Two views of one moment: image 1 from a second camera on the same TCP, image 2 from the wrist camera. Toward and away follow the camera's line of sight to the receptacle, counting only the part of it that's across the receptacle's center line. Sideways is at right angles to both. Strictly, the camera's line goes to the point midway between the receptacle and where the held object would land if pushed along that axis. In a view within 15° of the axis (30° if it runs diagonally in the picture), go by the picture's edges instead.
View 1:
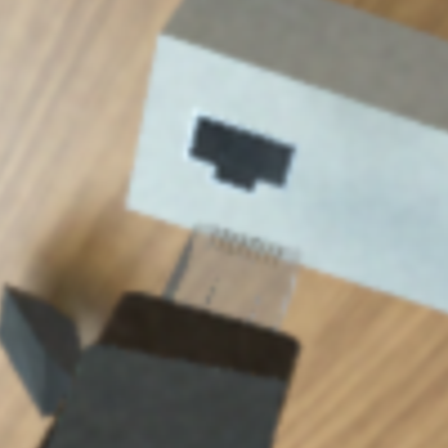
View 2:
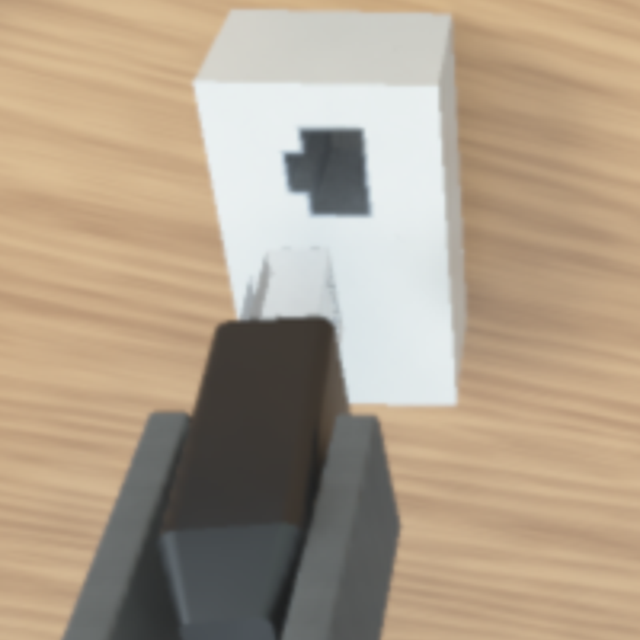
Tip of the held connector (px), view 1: [246, 257]
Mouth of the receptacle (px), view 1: [241, 151]
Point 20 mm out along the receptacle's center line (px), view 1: [186, 263]
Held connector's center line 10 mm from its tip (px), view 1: [220, 317]
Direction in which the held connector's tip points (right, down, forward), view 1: [0.07, -0.56, 0.83]
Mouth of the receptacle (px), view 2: [336, 173]
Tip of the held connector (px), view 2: [305, 288]
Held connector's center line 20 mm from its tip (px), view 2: [281, 419]
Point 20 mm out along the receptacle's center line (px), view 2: [305, 279]
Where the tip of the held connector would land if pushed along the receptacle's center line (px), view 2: [328, 210]
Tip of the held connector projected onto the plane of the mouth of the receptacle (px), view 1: [281, 174]

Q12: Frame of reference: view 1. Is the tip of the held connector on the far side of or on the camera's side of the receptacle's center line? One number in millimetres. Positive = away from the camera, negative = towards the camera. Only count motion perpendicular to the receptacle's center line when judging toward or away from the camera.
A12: 1

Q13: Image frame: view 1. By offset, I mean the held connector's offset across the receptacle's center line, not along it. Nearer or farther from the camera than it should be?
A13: farther

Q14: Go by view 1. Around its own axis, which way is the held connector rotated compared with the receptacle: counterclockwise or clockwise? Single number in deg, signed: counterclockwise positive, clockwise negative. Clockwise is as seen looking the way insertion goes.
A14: 2

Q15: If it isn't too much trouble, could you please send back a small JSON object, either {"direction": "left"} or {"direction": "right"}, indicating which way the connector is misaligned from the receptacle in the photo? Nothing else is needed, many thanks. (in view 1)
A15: {"direction": "right"}

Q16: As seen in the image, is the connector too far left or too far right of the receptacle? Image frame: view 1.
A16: Too far right

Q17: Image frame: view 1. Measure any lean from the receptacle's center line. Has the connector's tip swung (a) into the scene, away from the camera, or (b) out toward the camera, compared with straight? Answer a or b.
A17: a

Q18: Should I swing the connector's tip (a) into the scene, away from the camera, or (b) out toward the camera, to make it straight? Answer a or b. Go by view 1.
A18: b
